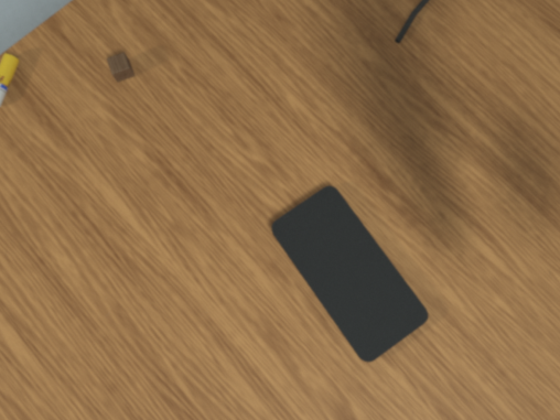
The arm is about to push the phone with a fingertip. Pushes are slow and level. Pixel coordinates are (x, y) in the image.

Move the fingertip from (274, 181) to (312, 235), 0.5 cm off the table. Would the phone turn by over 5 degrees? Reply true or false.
false
